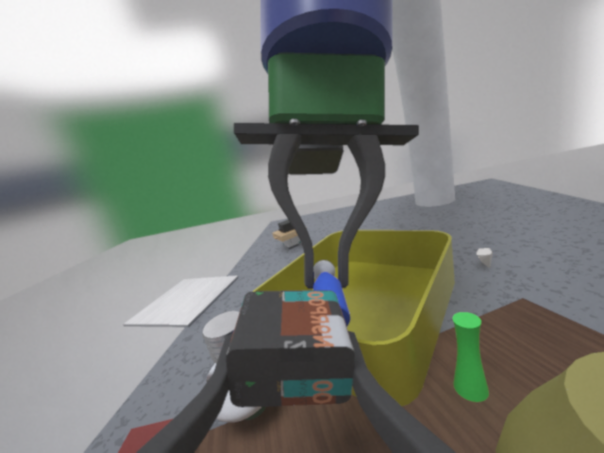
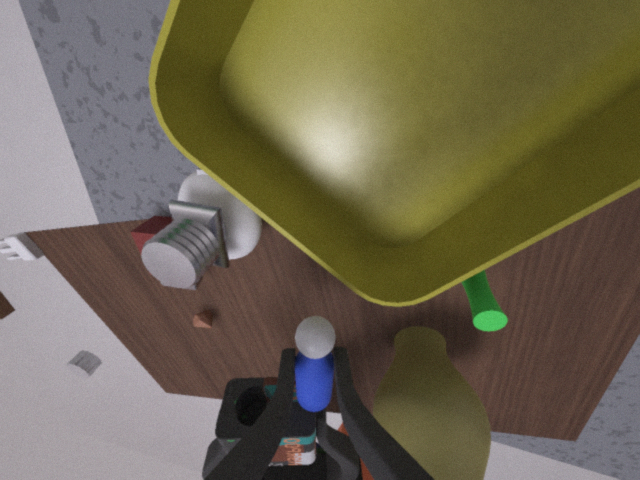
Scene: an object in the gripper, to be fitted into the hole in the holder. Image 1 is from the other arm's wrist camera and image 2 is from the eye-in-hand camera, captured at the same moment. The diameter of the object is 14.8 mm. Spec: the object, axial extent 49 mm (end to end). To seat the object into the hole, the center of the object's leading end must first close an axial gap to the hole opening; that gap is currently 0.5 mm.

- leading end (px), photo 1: (334, 320)
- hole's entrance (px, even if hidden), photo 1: (277, 314)
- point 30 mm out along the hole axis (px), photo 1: (279, 279)
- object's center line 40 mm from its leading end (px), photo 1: (324, 273)
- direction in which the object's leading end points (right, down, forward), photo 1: [0.03, 0.34, -0.94]
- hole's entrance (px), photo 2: (254, 404)
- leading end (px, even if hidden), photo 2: (314, 392)
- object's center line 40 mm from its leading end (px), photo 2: (315, 340)
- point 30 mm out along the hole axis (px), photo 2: (242, 365)
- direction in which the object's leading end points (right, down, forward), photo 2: [-0.02, 0.79, 0.61]
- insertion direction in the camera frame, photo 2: [0.00, 0.81, 0.58]
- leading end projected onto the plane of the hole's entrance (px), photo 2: (314, 393)
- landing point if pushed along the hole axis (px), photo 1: (334, 320)

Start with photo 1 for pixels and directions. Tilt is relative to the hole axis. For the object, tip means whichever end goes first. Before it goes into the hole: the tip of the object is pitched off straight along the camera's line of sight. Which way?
Away from the lens

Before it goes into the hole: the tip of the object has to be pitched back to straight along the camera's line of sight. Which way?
Toward the lens

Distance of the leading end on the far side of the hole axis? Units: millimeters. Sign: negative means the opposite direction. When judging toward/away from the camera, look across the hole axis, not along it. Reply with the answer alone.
6.1

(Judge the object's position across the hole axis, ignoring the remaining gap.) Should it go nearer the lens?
Yes

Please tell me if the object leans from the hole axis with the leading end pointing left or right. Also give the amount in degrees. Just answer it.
left, 1 deg

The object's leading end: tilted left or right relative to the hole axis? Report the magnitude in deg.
left, 1 deg

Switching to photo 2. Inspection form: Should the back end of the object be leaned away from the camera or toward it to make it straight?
The back end should be leaned 3° away from the camera.

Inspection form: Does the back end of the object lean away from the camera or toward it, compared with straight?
The back end leans 3° toward the camera.
